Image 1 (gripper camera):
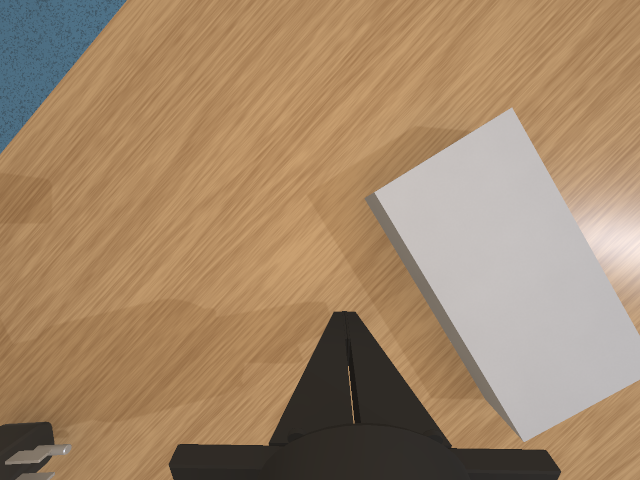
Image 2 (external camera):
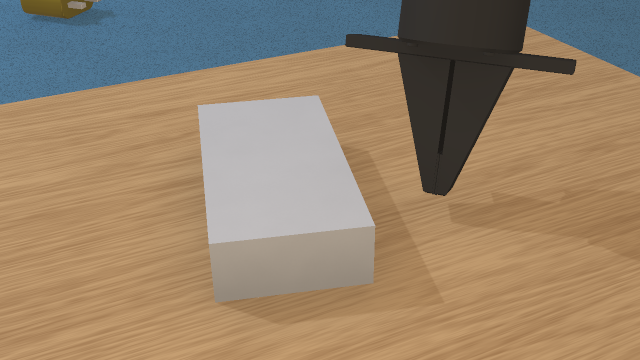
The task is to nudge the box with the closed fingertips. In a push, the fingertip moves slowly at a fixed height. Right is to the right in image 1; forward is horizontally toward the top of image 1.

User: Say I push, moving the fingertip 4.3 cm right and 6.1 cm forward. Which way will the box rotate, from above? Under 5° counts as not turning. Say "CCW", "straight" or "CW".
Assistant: CW

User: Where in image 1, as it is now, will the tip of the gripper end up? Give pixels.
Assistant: [430, 207]

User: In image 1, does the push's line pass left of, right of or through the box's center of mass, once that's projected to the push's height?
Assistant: Left of it
